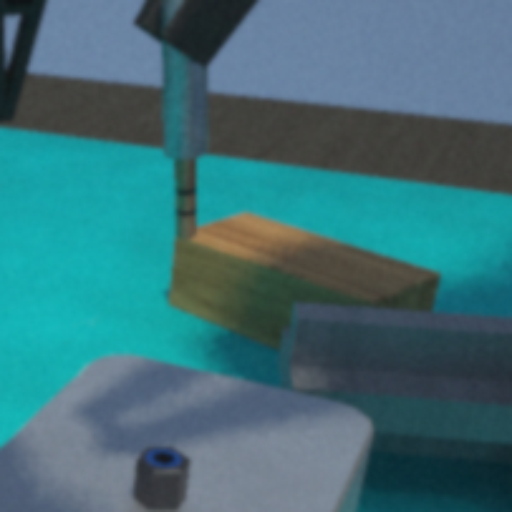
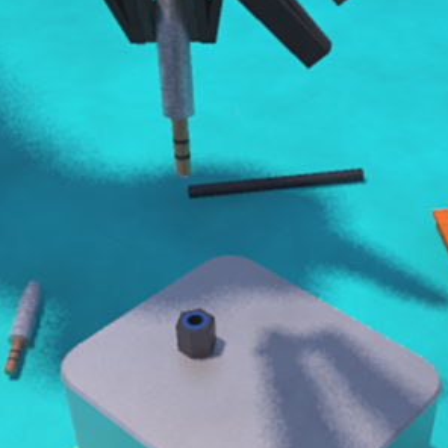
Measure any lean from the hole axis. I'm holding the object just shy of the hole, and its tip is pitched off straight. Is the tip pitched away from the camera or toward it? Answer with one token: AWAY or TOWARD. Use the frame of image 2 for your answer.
TOWARD
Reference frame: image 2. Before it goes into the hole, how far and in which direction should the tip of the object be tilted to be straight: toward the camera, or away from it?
7° away from the camera
